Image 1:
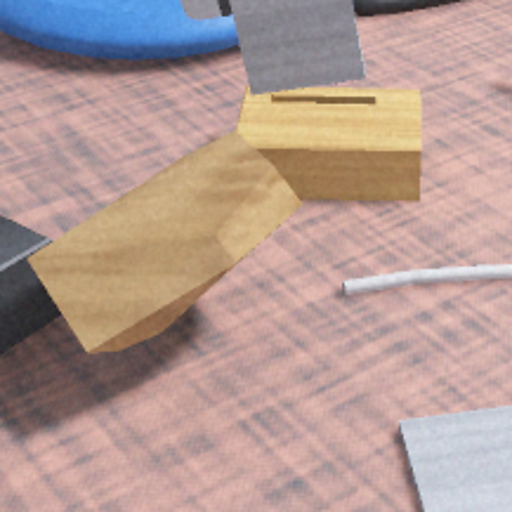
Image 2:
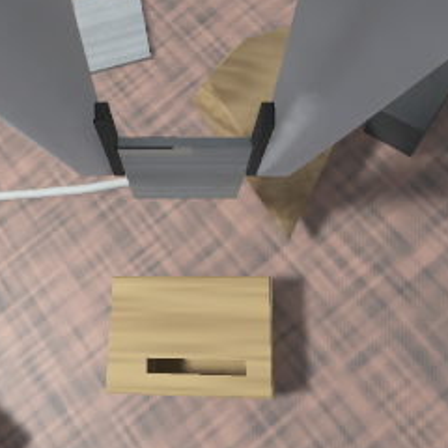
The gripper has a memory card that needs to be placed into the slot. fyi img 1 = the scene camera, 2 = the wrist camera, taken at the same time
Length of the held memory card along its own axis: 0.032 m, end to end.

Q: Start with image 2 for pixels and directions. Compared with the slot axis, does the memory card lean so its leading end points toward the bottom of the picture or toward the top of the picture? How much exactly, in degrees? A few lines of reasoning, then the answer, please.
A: Leading end at (185,194)
30 mm back along its center line: (184,146)
If it were straight, that would be at (156,147)
The difference has a component of 0.3 px toward the bottom of the picture
At about 5.12 px/mm, that's 0.3 / 5.12 = 0.1 mm
Its rear end leans asin(0.1 / 30) = 0° that way
=> 0°

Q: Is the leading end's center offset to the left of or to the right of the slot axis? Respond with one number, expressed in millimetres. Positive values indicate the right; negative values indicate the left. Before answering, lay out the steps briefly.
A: Leading end at (185,194), slot at (195,366)
Gap along the axis ≈ 23.9 mm
Pushed straight in, it lands at (200,219)
Its miss has a component of 6.1 px to the right
Scale that way ≈ 3.72 px/mm
Offset = 6.1 / 3.72 = 1.6 mm
=> +1.6

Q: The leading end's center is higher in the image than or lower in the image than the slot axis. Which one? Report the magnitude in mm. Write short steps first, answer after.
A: Leading end at (185,194), slot at (195,366)
Gap along the axis ≈ 23.9 mm
Pushed straight in, it lands at (200,219)
Its miss has a component of 146.7 px toward the top of the picture
Scale that way ≈ 3.81 px/mm
Offset = 146.7 / 3.81 = 38.5 mm
=> Higher, 38.5 mm

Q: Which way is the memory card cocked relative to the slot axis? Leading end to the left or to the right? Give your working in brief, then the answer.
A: Leading end at (185,194)
30 mm back along its center line: (184,146)
If it were straight, that would be at (156,147)
The difference has a component of 28.3 px to the right
At about 5.42 px/mm, that's 28.3 / 5.42 = 5.2 mm
Its rear end leans asin(5.2 / 30) = 10° that way, so its leading end points to the left
=> Left
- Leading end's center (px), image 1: (309,85)
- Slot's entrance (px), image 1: (323,99)
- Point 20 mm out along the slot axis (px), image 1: (323,24)
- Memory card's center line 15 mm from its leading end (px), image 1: (295,20)
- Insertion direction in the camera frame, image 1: [-0.05, 0.89, 0.45]
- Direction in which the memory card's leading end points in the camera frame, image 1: [0.13, 0.88, 0.45]
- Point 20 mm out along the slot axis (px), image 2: (180,368)
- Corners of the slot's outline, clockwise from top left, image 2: (146,357), (245,360), (246,376), (146,373)
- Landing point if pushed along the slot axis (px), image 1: (309,183)

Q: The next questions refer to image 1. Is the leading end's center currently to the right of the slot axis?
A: No

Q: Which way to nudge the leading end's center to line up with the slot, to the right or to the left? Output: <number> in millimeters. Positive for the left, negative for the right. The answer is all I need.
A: -3.2
